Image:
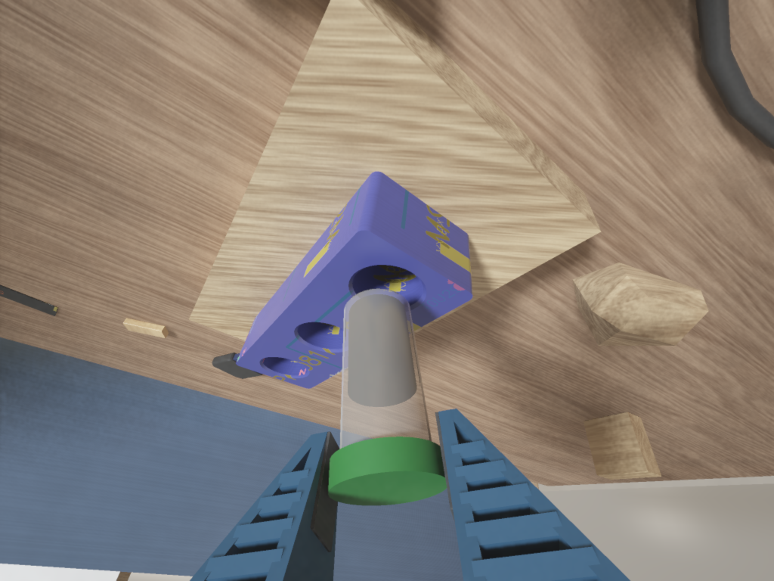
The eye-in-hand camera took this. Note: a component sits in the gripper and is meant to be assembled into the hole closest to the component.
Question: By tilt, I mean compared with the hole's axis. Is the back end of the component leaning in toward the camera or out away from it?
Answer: toward
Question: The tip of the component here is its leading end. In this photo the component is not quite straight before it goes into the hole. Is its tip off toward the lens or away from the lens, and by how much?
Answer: Away from the lens, 9°
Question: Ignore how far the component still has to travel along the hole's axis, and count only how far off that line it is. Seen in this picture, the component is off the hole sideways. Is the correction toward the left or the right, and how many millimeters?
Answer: Toward the right, 2.6 mm
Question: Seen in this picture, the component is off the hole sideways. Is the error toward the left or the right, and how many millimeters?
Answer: Toward the left, 2.6 mm
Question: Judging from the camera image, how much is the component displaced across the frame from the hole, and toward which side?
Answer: 2.6 mm toward the left
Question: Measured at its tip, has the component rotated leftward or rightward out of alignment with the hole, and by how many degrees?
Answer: Leftward, 9°
